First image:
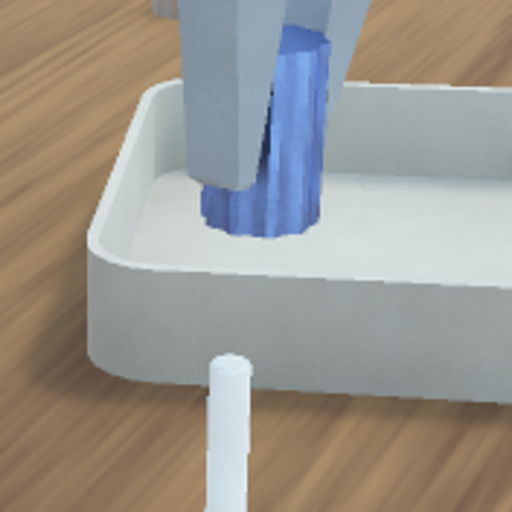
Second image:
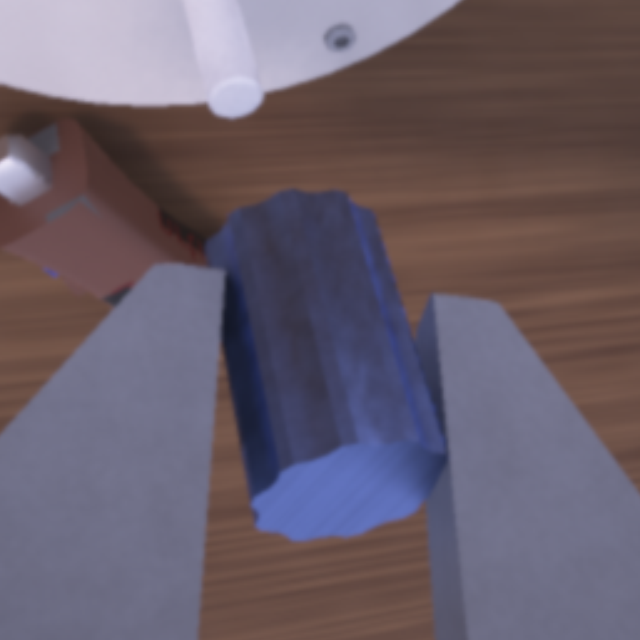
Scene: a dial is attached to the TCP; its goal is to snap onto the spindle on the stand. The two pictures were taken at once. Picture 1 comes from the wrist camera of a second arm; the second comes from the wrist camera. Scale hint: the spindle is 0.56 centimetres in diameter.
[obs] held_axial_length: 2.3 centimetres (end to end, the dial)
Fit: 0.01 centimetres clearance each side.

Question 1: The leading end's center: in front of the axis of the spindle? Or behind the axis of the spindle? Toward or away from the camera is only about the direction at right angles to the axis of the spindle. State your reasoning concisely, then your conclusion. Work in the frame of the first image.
The first image: leading end at (259, 217), spindle at (230, 362)
The second image: leading end at (292, 245), spindle at (236, 100)
Let g be the gap along the axis, d the offset away from the first image's camera, and s the offset to the right in the first image
s ≈ 3.1 mm
In the first image it looks 18.7 mm out along the axis: 0.9 g + 0.43 d = 18.7
In the second image it looks 1.4 mm across the axis (right is positive): -1.0 d - 0.05 s = 1.4
Solving: g = 21.5 mm, d = -1.6 mm
So: in front
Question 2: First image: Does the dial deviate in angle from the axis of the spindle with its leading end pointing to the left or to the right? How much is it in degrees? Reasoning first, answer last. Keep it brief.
Leading end at (259, 217)
10 mm back along its center line: (263, 142)
If it were straight, that would be at (262, 143)
The difference has a component of 0.7 px to the right
At about 7.99 px/mm, that's 0.7 / 7.99 = 0.1 mm
Its tail end leans asin(0.1 / 10) = 1° that way, so its leading end points to the left
So: left, 1°
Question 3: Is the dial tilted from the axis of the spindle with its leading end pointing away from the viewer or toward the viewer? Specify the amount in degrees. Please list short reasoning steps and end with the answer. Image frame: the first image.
If it were straight, the dial would be seen about 68° from end-on
It's seen about 70° from end-on
Its tail end leans 70 - 68 = 2° away from the viewer, so its leading end points toward the viewer
So: toward, 2°
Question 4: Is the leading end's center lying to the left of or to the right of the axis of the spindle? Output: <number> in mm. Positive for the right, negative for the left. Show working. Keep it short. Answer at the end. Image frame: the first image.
Leading end at (259, 217), spindle at (230, 362)
Gap along the axis ≈ 21.5 mm
Pushed straight on, it lands at (253, 368)
Its miss has a component of 23.6 px to the right
Scale that way ≈ 7.49 px/mm
Offset = 23.6 / 7.49 = 3.2 mm
So: 3.2
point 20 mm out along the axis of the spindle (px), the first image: (234, 223)
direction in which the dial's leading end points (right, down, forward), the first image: [0.00, 0.88, 0.48]
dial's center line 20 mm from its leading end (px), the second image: (342, 453)
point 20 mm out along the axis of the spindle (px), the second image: (278, 257)
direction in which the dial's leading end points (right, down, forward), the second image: [-0.23, -0.74, 0.64]
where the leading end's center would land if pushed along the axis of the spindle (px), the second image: (244, 74)
